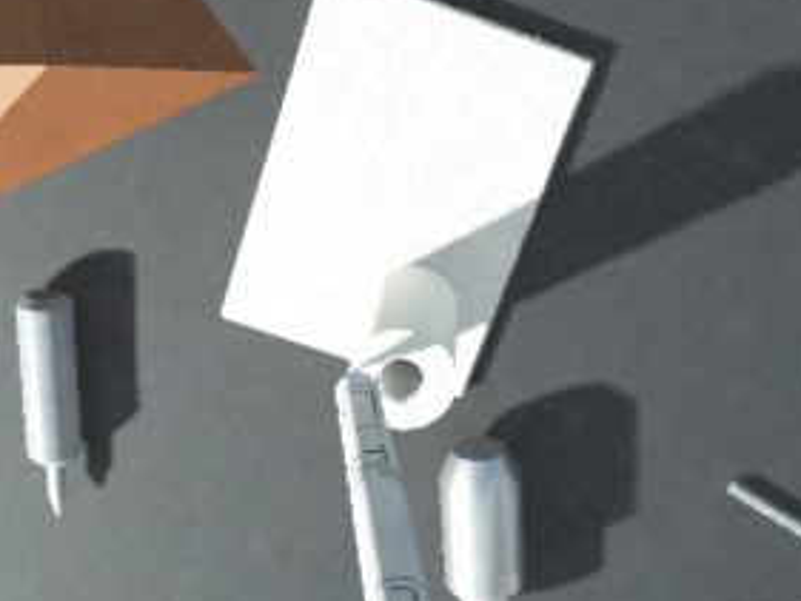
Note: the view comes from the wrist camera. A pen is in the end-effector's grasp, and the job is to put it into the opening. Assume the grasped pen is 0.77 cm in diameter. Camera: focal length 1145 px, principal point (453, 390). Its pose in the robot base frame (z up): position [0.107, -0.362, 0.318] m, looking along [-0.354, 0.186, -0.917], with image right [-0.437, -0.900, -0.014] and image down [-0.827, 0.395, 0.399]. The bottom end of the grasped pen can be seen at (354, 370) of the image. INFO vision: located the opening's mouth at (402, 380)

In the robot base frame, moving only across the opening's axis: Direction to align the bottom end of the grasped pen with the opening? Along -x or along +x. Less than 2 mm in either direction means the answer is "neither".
-x
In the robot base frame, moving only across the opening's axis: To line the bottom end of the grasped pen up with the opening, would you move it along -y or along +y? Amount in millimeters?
-y, 7.1 mm
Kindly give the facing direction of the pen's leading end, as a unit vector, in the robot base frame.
[0.07, 0.15, -0.99]
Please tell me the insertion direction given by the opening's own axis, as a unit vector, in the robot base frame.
[0.00, 0.00, -1.00]
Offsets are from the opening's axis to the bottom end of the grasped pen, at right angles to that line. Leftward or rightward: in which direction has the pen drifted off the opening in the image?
Leftward
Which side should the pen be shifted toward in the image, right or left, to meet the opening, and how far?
Right, 9.1 mm
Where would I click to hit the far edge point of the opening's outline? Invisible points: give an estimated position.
(398, 400)
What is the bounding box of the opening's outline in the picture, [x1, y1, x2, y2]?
[379, 359, 424, 400]
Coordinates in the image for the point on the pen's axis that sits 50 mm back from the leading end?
(378, 499)
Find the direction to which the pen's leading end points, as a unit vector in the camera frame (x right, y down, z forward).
[-0.15, -0.40, 0.91]
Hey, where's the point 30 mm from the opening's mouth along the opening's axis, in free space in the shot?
(392, 451)
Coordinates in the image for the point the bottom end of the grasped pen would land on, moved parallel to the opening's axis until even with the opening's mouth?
(354, 369)
